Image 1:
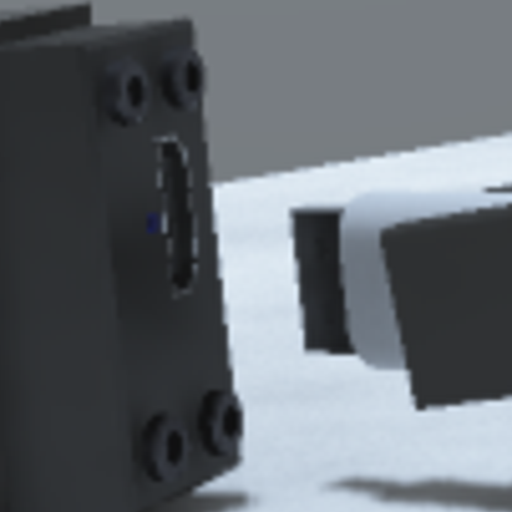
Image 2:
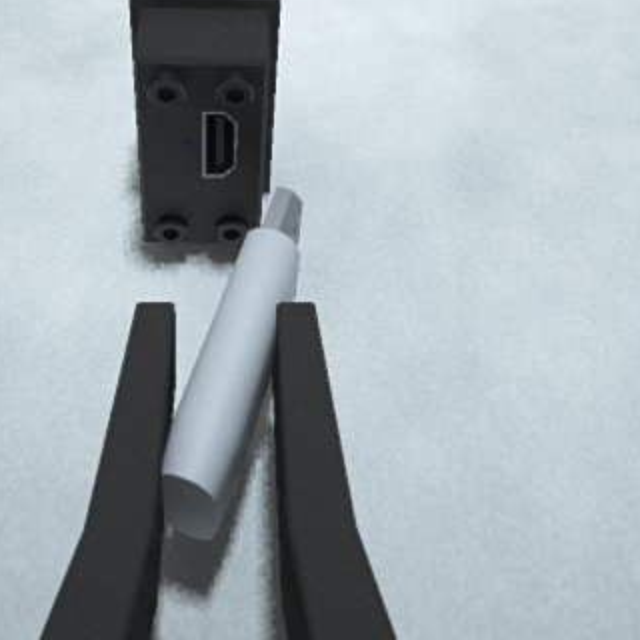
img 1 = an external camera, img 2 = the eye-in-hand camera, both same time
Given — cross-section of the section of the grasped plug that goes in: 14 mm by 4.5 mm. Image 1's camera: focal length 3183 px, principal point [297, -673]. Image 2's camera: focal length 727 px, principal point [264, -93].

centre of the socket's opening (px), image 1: [178, 213]
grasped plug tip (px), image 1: [312, 276]
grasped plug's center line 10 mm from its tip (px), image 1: [380, 279]
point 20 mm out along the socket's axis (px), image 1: [356, 203]
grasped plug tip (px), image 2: [288, 217]
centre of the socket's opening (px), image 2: [219, 145]
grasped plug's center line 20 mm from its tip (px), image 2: [249, 327]
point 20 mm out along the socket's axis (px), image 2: [215, 248]
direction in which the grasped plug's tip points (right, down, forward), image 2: [0.31, -0.45, 0.84]
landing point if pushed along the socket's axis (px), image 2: [286, 180]
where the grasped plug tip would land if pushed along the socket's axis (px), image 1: [245, 279]
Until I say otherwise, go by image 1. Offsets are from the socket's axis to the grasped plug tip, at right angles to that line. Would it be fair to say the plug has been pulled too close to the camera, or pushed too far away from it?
pushed
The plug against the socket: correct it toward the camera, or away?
toward the camera
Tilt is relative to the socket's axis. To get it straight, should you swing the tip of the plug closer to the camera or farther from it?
closer
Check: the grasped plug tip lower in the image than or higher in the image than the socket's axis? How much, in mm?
lower, 6.7 mm
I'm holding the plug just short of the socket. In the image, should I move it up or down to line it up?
up
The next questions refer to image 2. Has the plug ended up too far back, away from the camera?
Yes
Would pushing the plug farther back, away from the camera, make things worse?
Yes
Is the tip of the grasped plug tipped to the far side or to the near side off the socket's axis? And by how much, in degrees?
0 deg
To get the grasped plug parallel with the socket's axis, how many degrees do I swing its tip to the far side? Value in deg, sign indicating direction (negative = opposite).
0
